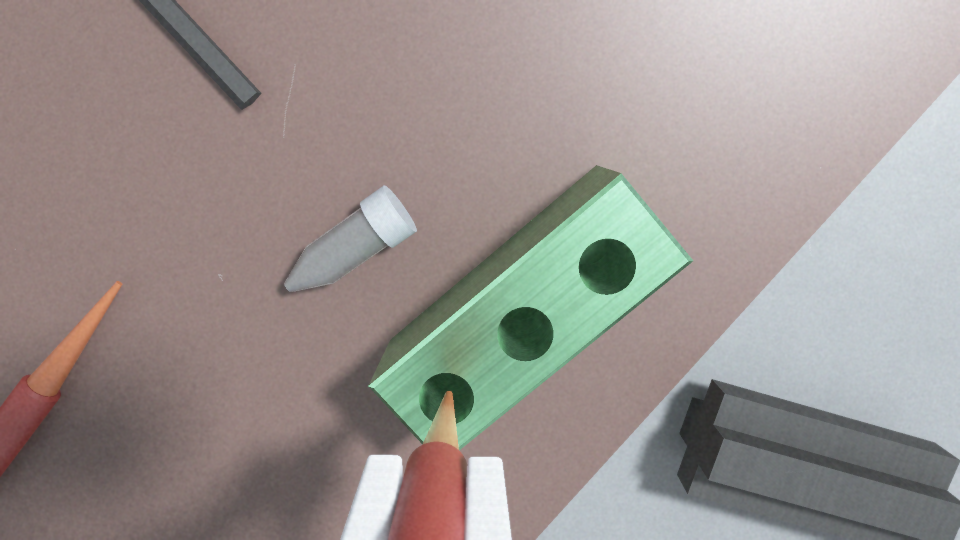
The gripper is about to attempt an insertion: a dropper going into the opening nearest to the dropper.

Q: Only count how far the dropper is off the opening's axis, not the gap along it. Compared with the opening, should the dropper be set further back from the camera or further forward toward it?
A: Further back
